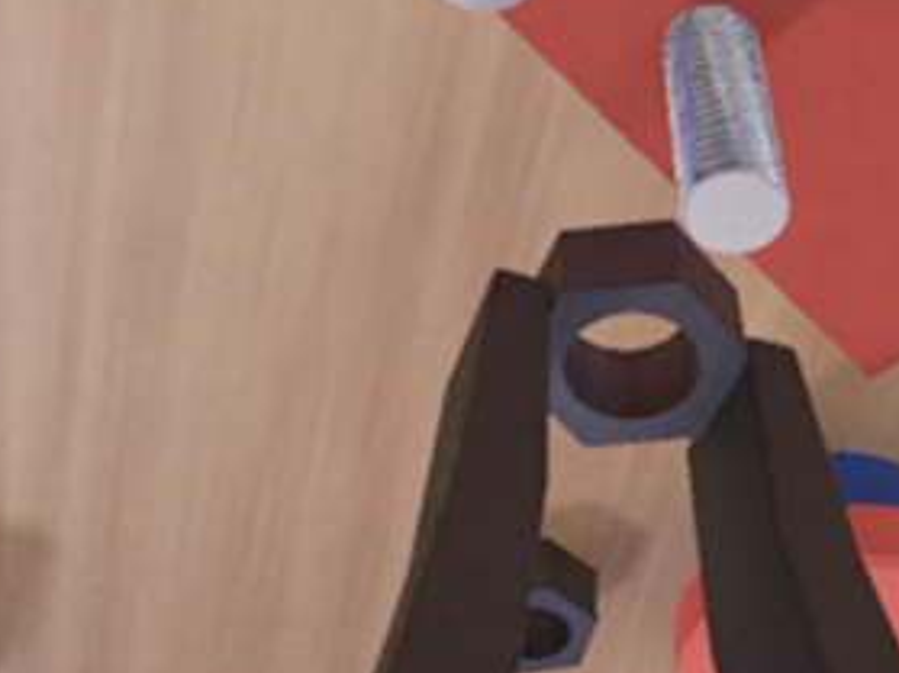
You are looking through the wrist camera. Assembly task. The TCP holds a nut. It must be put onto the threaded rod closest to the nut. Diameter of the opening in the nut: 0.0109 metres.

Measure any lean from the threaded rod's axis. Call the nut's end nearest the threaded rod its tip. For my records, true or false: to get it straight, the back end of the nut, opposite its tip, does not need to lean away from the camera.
False

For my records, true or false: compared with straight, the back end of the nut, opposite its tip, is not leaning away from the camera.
True

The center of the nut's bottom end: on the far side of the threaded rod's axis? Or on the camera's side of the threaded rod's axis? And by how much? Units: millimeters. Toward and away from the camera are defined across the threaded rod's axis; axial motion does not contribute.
camera's side, 4.1 mm

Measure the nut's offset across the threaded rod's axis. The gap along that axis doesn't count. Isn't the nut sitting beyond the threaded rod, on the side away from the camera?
No
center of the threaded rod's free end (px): [735, 214]
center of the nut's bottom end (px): [626, 298]
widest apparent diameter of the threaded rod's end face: 105 px
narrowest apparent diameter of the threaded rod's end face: 81 px
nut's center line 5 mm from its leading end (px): [629, 338]
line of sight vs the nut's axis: 40°
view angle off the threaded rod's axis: 40°
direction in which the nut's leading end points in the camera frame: [0.02, -0.47, 0.88]
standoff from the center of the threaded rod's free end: 14.3 mm
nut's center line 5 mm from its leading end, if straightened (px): [629, 340]
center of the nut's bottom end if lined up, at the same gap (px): [751, 324]
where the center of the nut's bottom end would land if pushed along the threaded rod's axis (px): [620, 189]
